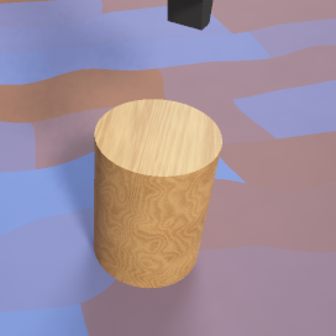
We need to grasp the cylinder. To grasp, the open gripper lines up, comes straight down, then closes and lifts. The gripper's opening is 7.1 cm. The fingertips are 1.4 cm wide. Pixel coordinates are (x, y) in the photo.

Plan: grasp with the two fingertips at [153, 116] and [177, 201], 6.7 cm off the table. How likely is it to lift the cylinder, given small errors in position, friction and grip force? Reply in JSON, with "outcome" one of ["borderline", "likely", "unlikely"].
{"outcome": "borderline"}
